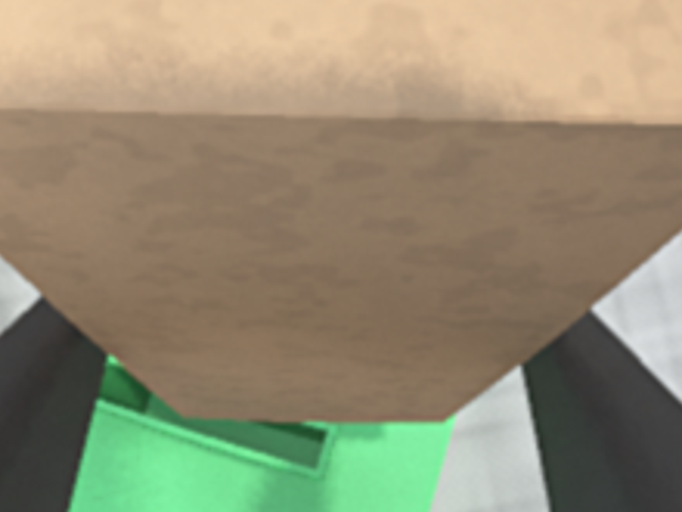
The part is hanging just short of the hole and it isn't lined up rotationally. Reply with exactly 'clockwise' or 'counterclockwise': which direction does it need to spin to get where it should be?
clockwise
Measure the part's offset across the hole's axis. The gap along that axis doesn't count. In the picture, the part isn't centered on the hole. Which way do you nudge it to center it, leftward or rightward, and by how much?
Leftward, 16.4 mm
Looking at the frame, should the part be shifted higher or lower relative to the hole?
Lower
